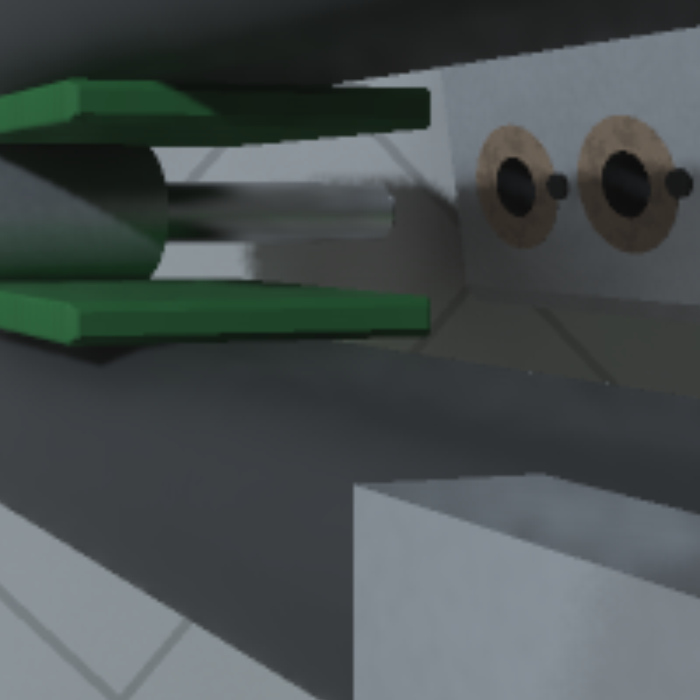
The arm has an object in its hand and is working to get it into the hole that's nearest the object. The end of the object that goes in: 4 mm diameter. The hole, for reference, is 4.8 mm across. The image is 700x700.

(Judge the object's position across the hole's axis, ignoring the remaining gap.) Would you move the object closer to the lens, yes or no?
Yes
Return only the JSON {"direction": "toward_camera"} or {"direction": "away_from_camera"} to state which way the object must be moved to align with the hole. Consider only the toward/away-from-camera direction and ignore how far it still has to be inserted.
{"direction": "toward_camera"}
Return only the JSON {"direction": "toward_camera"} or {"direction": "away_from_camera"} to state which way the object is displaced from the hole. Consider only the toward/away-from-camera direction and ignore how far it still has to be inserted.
{"direction": "away_from_camera"}
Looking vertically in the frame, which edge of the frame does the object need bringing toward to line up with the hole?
The bottom edge
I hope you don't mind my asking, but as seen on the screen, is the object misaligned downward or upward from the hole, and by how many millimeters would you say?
Upward, 0.7 mm
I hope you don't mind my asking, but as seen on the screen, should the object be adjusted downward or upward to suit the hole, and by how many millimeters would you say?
Downward, 0.7 mm
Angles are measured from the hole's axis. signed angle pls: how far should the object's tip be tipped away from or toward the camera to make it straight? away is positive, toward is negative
-3°
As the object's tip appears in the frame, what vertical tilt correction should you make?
Tip tilted up
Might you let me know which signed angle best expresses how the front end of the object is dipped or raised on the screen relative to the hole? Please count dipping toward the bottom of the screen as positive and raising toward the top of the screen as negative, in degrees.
+8°
